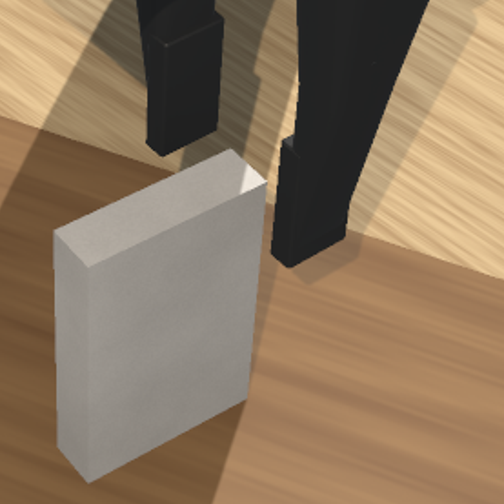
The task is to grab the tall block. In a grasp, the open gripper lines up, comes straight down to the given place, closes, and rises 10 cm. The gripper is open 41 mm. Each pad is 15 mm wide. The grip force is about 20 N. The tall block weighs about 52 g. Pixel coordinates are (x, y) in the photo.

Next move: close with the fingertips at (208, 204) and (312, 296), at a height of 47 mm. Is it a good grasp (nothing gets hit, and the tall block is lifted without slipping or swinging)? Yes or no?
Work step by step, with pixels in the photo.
Way in: clear.
The fingers overlap it by 32 mm from their tips.
Width at the pads: 14 mm
Once gripped, the pads press on it head-on.
Weight: about 52 g
Center of mass: (157, 320), 25 mm horizontally from the middle of where it's gripped
The pads can hold that.
Answer: Yes
